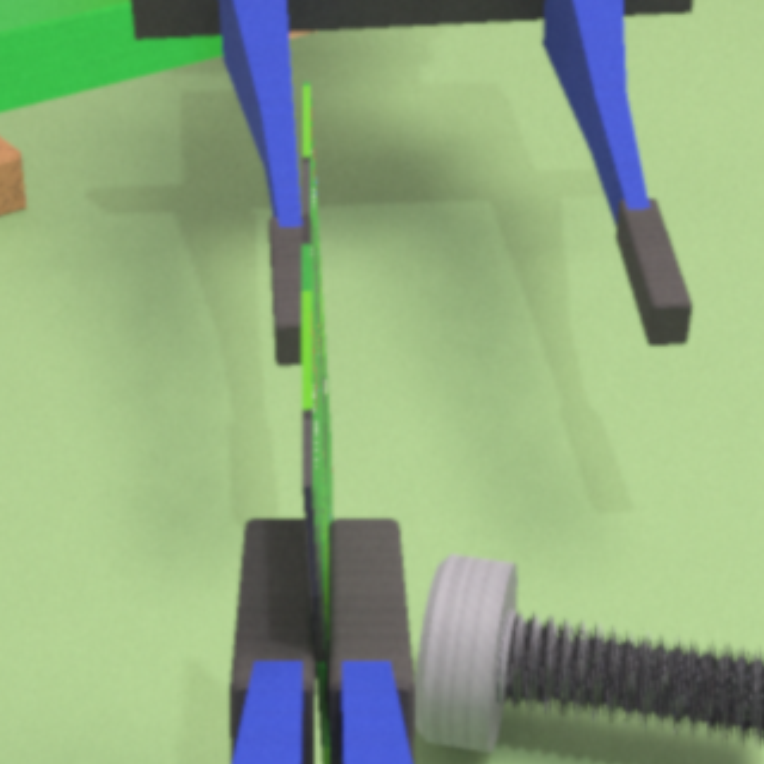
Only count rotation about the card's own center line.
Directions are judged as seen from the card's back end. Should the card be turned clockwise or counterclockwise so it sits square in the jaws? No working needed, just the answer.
clockwise
